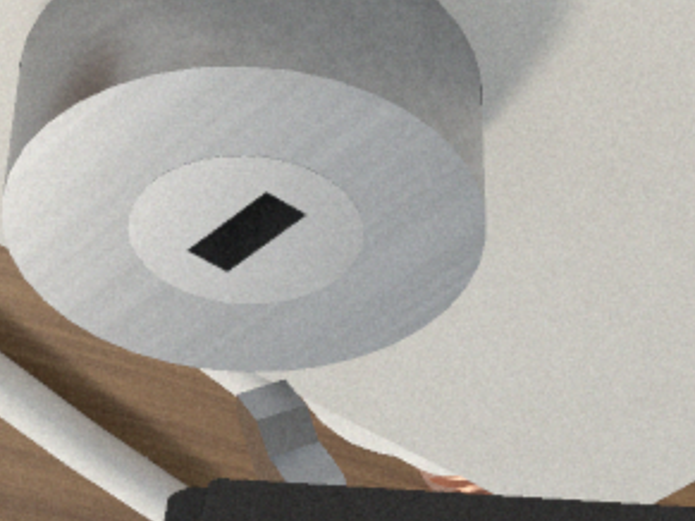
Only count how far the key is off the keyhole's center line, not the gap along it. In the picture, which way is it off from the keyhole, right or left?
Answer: right
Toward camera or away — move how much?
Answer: 1.3 mm away from the camera.
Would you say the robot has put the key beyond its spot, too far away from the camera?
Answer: No
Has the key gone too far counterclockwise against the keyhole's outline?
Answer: Yes
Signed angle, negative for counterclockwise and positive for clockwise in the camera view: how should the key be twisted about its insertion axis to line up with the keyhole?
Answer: 41°
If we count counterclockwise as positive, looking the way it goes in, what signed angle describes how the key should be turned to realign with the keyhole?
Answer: -41°
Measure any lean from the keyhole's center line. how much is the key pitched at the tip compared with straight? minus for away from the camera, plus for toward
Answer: -7°
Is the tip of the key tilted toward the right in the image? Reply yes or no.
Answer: no
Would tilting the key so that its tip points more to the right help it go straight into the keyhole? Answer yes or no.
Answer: yes
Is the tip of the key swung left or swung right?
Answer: It's swung left.
